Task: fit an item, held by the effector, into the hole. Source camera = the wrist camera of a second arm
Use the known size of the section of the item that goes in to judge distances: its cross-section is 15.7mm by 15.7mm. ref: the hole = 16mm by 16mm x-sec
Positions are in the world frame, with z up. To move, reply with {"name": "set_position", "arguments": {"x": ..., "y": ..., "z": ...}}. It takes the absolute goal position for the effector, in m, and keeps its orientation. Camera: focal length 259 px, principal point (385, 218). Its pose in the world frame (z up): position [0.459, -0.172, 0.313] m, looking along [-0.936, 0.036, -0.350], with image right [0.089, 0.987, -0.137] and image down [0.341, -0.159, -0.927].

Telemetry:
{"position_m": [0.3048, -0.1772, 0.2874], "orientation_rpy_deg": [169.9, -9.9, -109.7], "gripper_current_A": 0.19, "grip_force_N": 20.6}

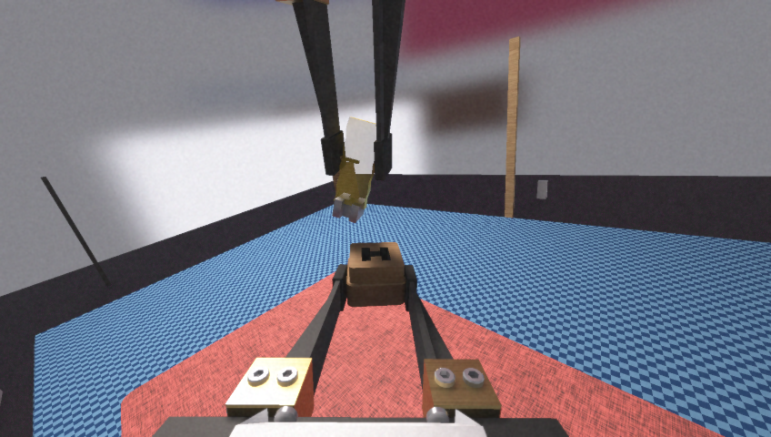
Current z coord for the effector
0.2874 m
